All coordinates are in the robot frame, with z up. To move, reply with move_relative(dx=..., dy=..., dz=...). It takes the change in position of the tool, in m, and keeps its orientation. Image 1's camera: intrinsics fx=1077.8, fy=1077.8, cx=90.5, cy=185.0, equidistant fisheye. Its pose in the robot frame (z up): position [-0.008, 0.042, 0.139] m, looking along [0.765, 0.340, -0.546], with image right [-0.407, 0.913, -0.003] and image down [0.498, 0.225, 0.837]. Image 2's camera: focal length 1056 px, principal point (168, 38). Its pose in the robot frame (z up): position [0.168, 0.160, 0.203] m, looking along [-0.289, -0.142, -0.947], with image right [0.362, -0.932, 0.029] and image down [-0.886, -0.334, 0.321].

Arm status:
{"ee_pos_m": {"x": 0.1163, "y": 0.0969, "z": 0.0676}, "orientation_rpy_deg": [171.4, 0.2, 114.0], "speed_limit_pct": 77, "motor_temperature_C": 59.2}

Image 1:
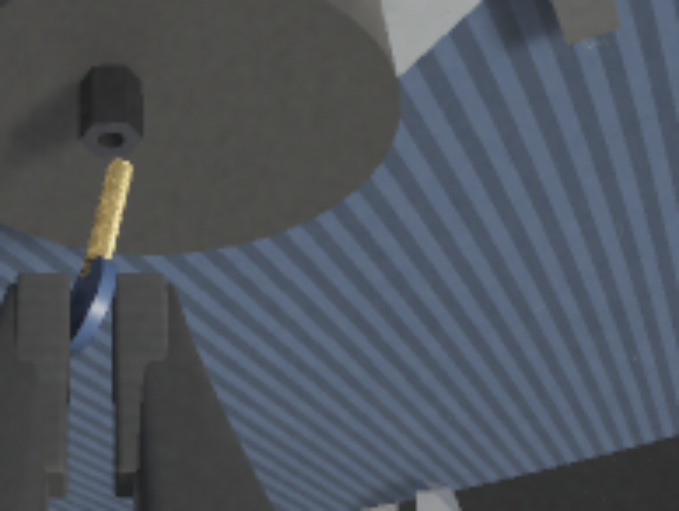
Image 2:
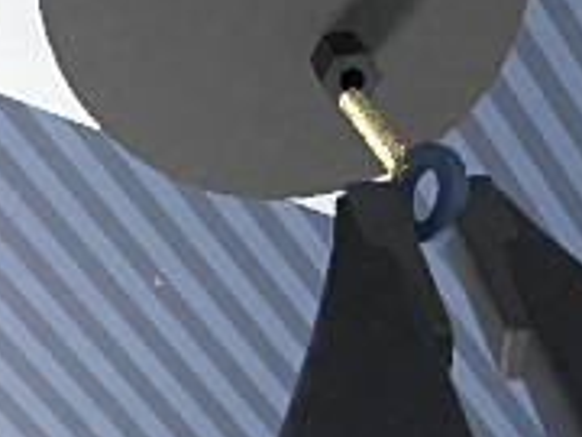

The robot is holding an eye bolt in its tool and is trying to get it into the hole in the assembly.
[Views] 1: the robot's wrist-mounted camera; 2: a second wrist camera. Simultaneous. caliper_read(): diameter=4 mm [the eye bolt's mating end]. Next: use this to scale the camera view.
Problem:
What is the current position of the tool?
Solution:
{"x": 0.1163, "y": 0.0969, "z": 0.0676}
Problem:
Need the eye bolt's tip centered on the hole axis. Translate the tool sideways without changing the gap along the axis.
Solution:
move_relative(dx=0.0014, dy=-0.0009, dz=0.0000)
